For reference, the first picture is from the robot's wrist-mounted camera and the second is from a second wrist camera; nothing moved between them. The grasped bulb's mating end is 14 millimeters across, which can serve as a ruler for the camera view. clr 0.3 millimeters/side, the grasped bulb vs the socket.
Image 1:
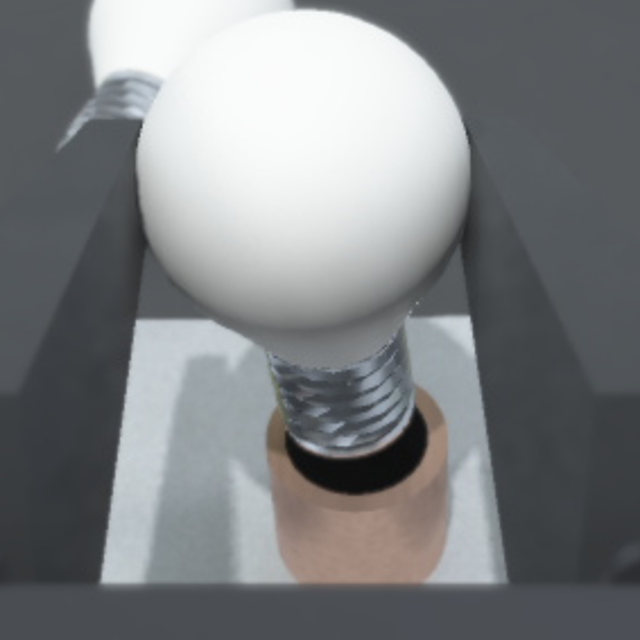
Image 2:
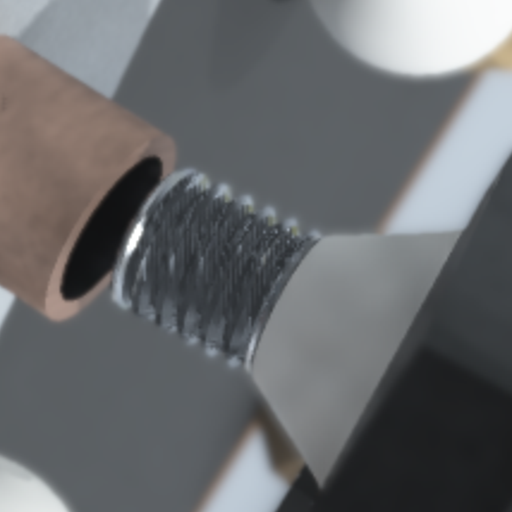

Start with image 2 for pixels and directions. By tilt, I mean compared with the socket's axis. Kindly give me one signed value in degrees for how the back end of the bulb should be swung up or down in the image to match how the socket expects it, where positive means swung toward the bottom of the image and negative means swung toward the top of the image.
+5°

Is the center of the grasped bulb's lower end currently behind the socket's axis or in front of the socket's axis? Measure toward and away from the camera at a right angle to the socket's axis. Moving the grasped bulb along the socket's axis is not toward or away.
behind

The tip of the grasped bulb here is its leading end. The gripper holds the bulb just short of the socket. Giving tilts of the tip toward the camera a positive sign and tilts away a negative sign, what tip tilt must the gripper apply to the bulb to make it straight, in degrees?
+2°

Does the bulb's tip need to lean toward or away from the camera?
It needs to lean toward the camera.
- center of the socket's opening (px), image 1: (356, 436)
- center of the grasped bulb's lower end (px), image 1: (348, 406)
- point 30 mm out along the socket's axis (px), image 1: (345, 223)
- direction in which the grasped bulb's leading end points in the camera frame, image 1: [0.15, 0.74, 0.66]
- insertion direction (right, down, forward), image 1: [0.06, 0.74, 0.67]
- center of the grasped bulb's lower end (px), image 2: (151, 234)
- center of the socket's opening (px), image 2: (112, 229)
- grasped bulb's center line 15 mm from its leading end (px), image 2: (303, 314)
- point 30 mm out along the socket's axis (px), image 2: (409, 417)
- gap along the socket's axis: 2.7 mm
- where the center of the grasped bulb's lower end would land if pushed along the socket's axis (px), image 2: (125, 218)
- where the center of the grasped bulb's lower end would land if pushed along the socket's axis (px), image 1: (349, 422)
